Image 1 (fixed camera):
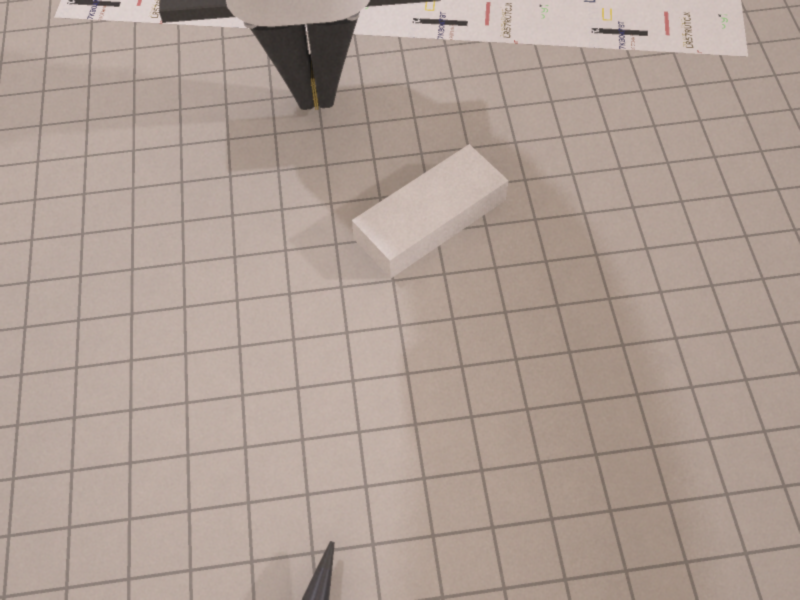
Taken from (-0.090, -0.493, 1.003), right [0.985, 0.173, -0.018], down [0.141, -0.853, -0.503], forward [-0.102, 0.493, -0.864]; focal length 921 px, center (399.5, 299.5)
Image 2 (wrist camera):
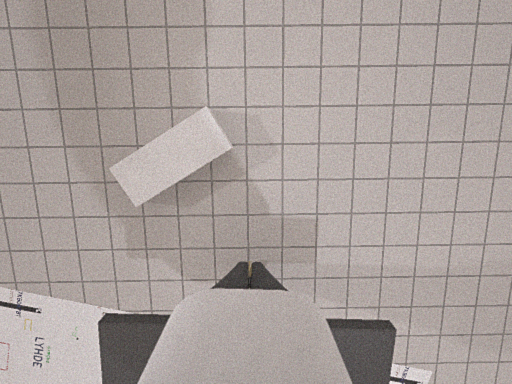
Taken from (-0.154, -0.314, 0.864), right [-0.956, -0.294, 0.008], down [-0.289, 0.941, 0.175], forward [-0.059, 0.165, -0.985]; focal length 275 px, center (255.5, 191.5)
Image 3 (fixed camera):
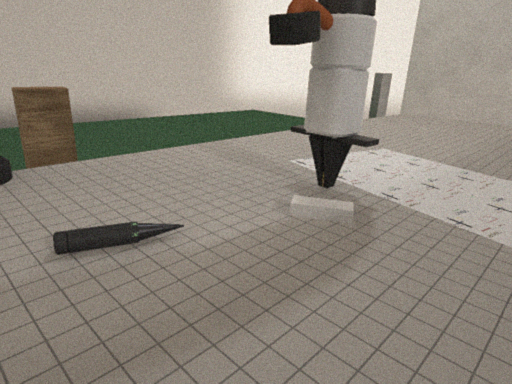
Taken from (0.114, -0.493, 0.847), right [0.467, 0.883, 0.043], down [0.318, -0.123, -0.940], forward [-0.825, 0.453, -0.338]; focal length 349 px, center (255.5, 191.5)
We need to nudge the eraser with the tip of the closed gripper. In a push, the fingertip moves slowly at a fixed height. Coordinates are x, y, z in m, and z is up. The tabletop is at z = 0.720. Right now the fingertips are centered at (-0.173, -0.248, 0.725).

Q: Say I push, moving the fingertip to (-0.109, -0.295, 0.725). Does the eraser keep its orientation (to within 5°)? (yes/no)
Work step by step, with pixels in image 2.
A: The push goes from (249, 272) to (155, 153).
In image 2, it goes mostly up.
The center of mass is at (173, 157).
The push's line passes left of the center of mass.
Pushing up, left of the center of mass, turns it clockwise.
Answer: no
